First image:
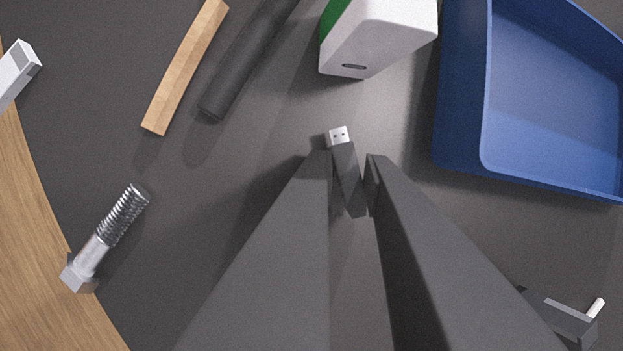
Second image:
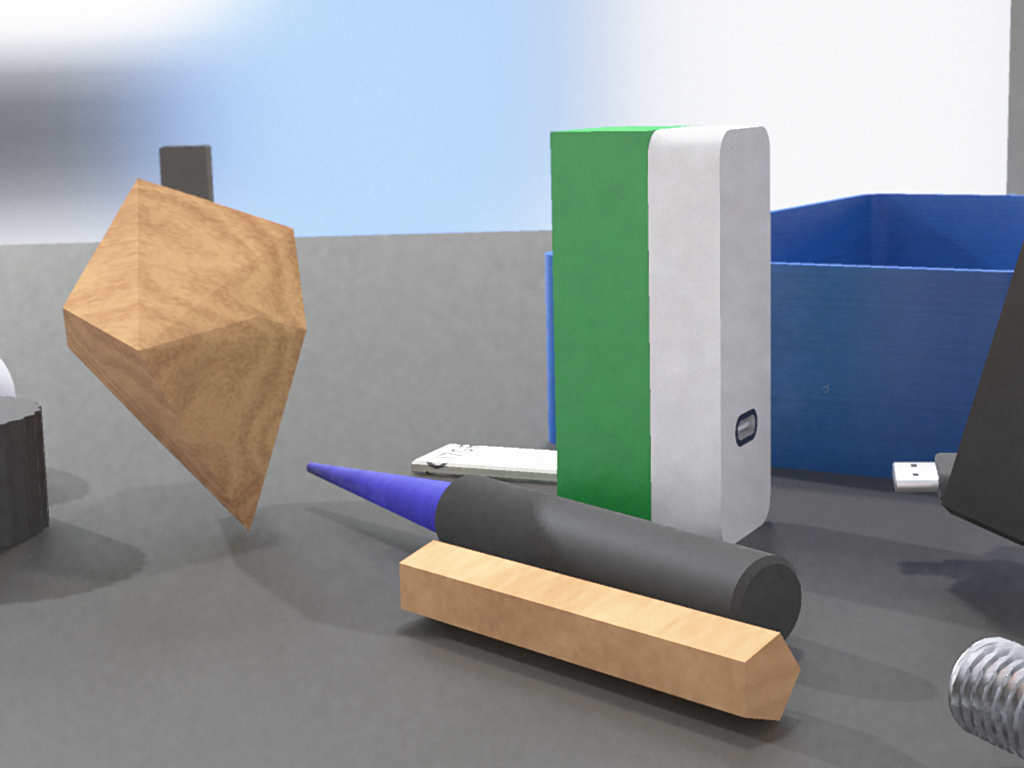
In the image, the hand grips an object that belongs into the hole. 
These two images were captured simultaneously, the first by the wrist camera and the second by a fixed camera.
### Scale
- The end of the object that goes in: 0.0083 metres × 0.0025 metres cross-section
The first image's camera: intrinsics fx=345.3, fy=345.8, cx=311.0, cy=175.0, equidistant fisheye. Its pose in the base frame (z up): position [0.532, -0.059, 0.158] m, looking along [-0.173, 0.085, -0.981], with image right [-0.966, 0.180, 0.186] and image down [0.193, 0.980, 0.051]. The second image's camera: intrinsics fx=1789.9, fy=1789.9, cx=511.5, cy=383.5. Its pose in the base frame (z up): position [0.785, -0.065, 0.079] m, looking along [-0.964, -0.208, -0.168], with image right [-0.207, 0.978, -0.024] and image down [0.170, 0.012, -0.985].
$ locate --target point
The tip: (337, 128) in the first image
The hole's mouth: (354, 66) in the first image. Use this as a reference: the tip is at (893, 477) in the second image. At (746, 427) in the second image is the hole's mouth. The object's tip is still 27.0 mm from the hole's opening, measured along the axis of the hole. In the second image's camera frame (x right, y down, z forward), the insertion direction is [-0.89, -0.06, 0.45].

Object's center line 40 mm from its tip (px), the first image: (358, 216)
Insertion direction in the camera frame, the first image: [0.07, -1.00, -0.04]
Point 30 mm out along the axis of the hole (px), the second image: (919, 439)
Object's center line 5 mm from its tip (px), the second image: (925, 477)
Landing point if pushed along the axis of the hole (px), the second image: (737, 465)
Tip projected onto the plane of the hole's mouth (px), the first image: (341, 68)

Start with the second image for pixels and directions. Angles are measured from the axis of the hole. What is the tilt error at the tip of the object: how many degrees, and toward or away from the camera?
18° toward the camera

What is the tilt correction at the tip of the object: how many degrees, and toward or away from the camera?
18° away from the camera

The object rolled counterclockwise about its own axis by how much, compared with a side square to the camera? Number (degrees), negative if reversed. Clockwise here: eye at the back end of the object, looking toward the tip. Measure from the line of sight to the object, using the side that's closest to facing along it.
24

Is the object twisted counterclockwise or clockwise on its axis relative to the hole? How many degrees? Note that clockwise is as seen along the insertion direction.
Counterclockwise, 11°

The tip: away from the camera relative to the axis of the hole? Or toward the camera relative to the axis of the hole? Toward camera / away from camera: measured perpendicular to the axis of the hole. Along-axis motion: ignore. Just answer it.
Toward

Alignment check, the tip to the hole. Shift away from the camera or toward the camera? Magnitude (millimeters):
Away, 3.0 mm

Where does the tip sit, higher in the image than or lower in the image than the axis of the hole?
Lower

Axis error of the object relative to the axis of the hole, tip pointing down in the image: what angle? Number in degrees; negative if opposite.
5

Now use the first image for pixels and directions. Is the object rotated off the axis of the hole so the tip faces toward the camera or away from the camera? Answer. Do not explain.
Toward
